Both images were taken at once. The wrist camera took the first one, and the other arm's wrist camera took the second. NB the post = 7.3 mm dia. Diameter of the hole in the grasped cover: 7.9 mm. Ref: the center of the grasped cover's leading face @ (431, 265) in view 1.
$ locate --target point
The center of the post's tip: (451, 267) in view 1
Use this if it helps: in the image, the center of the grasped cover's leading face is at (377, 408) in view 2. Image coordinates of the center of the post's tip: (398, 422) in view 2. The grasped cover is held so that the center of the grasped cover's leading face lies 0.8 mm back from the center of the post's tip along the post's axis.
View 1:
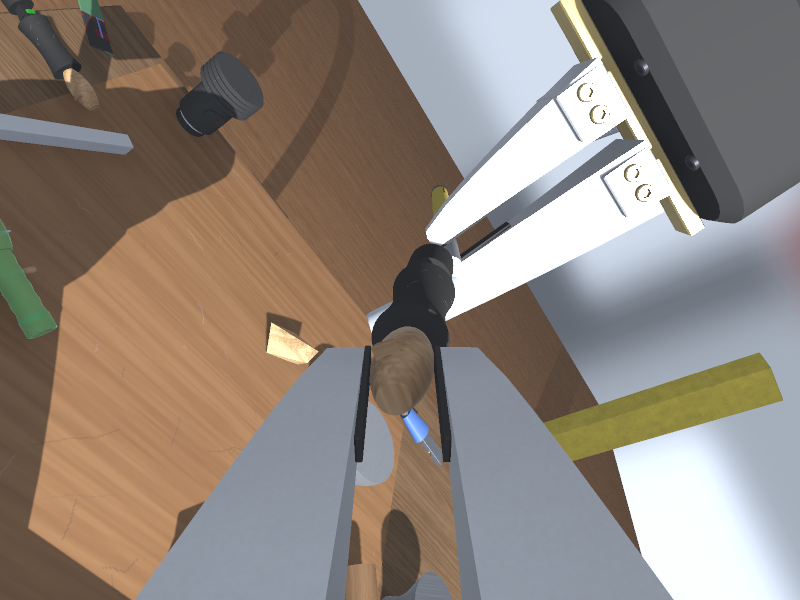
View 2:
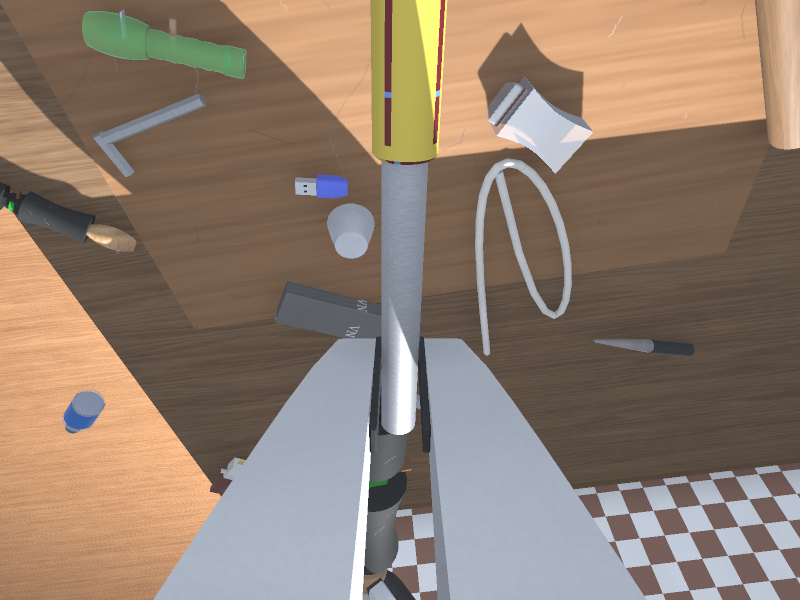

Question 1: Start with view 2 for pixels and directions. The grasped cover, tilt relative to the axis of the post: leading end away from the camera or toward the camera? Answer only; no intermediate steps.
toward
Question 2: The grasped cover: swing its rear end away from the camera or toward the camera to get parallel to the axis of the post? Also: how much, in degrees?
toward, 4.2°
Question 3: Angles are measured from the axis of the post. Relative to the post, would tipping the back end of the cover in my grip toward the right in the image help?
Yes
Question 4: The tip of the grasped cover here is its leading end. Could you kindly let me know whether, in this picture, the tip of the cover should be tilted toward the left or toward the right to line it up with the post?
The tip should be tilted toward the left.
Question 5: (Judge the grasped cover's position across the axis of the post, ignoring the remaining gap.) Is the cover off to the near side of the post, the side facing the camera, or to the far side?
far
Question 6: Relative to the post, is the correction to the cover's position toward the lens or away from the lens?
Toward the lens
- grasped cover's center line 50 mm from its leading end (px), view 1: (414, 323)
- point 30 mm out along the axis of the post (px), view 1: (456, 297)
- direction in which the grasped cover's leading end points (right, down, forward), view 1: [0.14, -0.35, 0.93]
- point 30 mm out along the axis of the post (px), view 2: (396, 508)
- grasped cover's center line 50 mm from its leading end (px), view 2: (369, 526)
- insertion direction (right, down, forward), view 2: [0.02, -0.85, -0.53]
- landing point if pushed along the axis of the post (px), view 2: (377, 405)
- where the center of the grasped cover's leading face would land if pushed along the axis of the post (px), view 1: (431, 264)
